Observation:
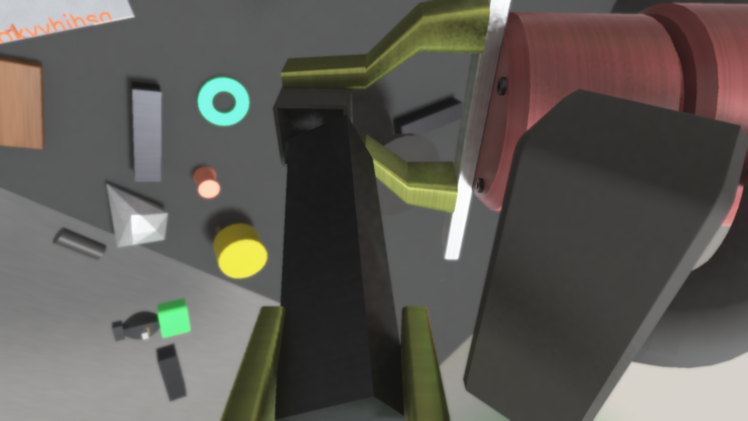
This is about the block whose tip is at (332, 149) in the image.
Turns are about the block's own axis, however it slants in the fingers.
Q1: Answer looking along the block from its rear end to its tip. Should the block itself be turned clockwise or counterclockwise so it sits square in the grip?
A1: clockwise
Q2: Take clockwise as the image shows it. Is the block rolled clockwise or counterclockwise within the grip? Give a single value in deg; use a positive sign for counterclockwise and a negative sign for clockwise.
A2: 22
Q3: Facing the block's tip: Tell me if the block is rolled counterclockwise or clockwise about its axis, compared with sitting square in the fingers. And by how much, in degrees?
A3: 22° clockwise
